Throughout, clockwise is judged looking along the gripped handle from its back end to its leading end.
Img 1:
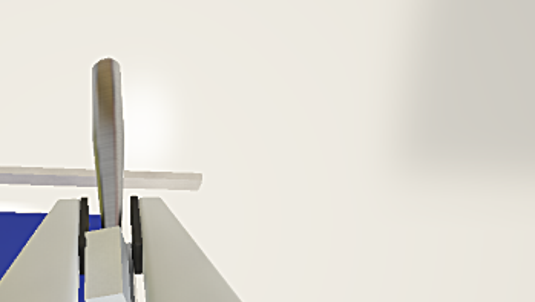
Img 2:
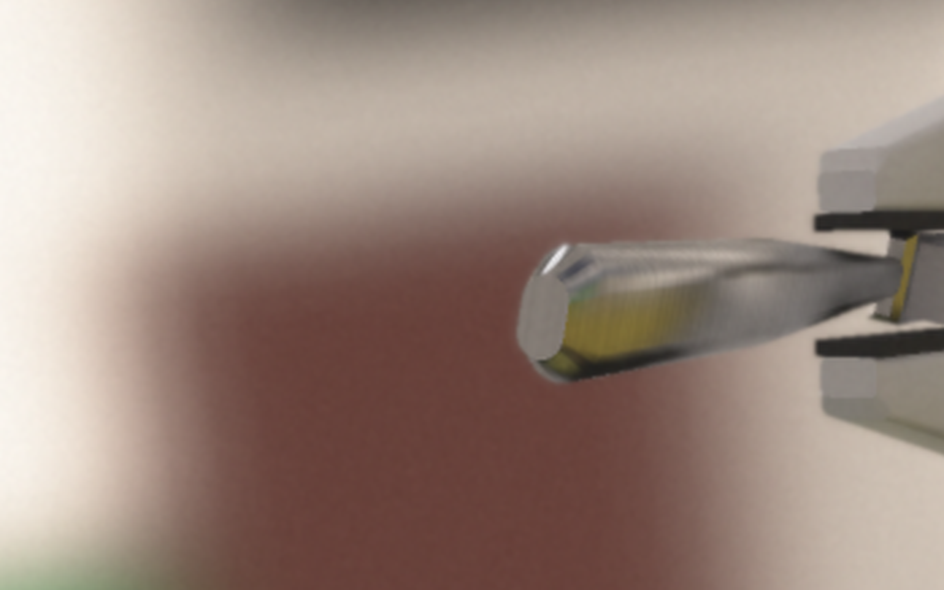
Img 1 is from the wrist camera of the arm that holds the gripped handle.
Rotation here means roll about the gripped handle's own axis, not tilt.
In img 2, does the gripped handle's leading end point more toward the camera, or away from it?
toward
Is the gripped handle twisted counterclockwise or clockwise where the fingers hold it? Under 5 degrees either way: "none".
counterclockwise
